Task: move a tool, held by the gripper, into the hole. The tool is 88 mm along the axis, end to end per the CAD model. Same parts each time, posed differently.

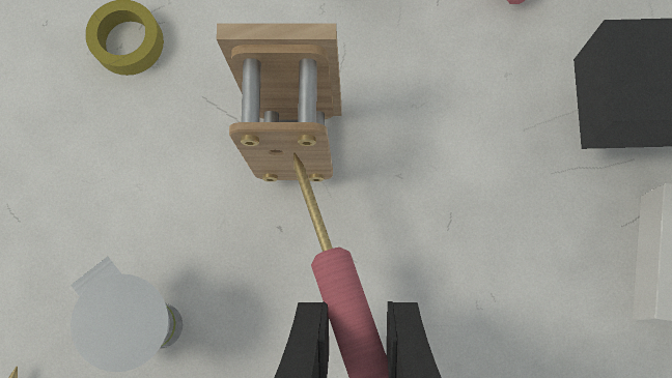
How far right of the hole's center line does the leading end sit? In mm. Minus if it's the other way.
5
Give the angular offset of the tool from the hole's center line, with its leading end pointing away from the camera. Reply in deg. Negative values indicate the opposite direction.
3
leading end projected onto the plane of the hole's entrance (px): (294, 152)
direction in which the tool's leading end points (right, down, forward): [-0.33, -0.93, 0.15]

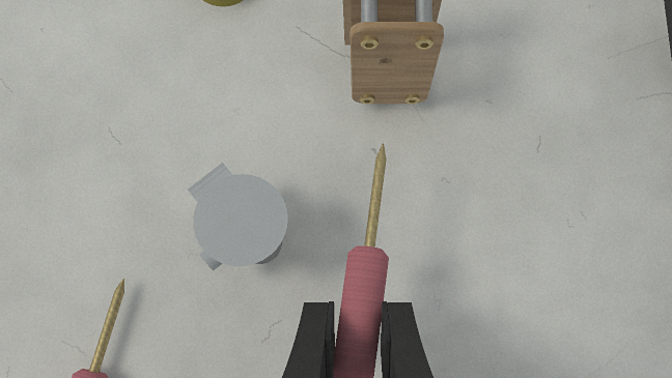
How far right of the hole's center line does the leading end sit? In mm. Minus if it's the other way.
-1
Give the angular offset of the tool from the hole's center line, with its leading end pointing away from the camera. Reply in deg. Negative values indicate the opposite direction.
-1
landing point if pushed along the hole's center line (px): (382, 57)
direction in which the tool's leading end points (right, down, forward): [0.13, -0.98, 0.14]

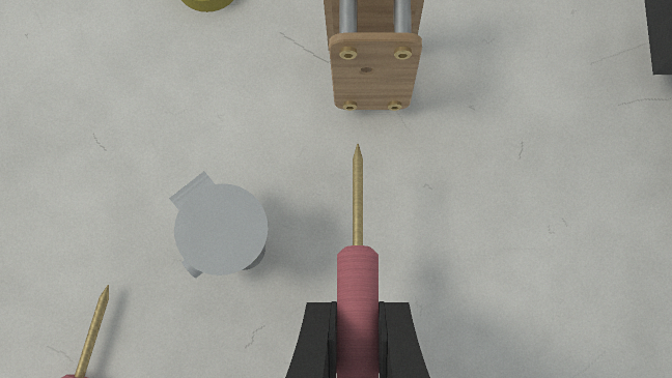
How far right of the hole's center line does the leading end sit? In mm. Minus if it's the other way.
-3
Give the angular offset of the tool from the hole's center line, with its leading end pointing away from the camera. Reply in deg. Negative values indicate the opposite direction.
1
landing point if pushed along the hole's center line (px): (357, 66)
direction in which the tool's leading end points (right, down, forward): [0.00, -0.99, 0.17]

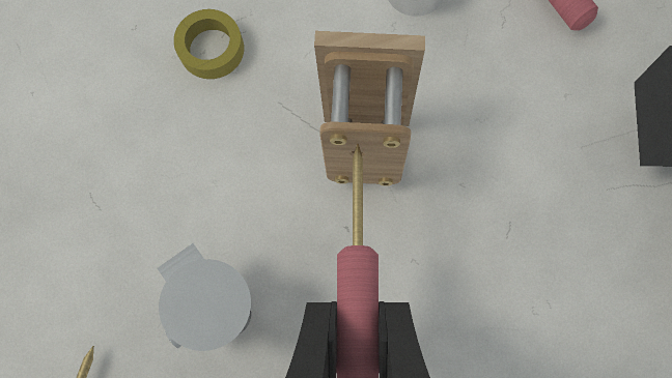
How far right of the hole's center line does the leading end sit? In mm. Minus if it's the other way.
0
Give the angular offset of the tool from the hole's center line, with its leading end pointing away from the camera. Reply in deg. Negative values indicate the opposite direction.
-1
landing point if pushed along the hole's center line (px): (357, 140)
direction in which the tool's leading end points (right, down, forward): [0.00, -0.99, 0.17]

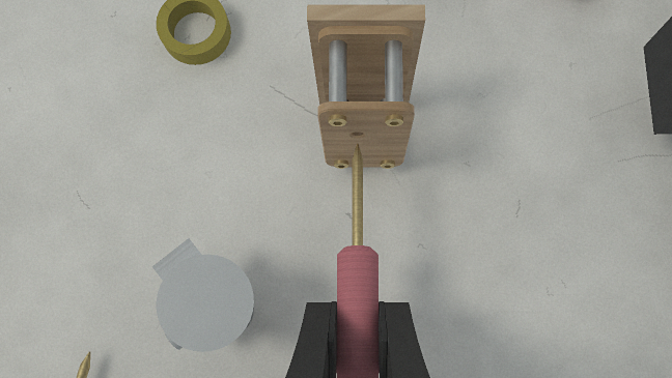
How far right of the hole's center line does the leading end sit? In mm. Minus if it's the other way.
0
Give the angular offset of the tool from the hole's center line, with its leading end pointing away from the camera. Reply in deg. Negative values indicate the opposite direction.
0
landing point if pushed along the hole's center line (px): (357, 135)
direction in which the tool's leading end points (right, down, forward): [0.00, -0.99, 0.17]
